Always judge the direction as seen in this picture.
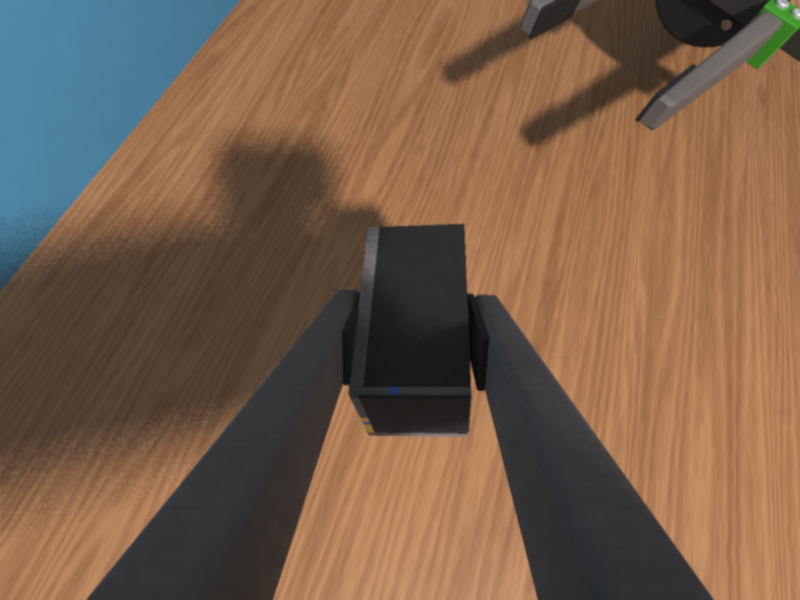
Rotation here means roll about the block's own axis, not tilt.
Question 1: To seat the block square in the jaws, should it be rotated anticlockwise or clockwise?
clockwise
